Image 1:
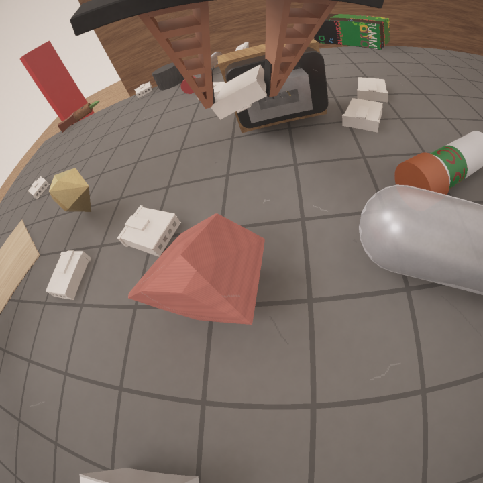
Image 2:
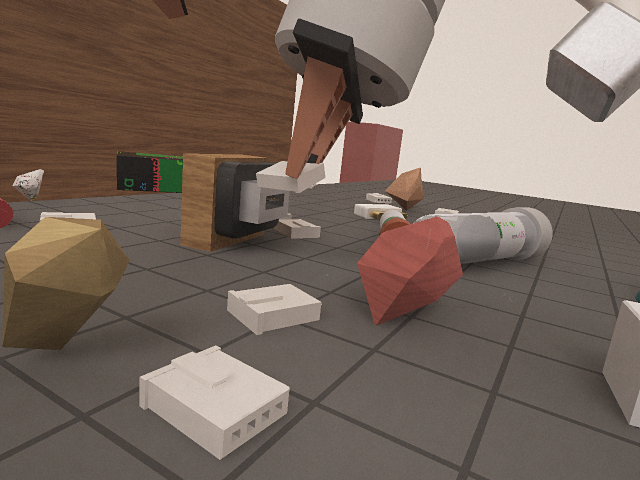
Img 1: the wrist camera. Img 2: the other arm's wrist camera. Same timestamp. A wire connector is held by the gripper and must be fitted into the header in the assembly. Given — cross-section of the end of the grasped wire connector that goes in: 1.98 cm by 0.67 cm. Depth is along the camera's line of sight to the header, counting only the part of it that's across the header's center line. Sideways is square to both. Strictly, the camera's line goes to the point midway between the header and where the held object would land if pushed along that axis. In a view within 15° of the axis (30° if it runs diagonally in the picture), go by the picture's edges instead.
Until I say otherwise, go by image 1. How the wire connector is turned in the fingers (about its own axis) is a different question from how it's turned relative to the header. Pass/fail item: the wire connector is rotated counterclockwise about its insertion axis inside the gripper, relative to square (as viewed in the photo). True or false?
True

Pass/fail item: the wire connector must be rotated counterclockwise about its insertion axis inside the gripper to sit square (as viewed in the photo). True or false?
False

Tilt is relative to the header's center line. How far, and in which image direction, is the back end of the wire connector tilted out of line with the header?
12° to the left

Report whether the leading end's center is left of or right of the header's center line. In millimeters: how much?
Left, 10.5 mm

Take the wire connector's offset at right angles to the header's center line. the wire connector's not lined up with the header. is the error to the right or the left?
to the left

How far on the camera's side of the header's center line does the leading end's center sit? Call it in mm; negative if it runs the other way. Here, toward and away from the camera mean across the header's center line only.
17.5

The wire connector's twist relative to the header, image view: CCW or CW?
CCW

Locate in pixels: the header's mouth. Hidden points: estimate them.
(278, 99)

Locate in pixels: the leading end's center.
(245, 79)

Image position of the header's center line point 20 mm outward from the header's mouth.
(288, 116)

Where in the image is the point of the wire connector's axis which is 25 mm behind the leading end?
(237, 100)

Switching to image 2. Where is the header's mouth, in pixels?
(275, 201)

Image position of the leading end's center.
(269, 173)

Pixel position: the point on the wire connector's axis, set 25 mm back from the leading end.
(310, 177)

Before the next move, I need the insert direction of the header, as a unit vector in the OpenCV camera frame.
[-0.92, -0.18, 0.35]

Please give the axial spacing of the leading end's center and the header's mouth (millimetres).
2.7 mm

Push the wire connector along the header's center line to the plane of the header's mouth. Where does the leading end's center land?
(265, 172)

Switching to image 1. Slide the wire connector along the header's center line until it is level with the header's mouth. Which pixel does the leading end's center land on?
(244, 78)

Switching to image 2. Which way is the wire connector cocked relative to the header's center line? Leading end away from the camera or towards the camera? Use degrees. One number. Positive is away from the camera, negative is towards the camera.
13

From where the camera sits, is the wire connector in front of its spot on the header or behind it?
in front

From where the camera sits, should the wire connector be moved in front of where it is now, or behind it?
behind
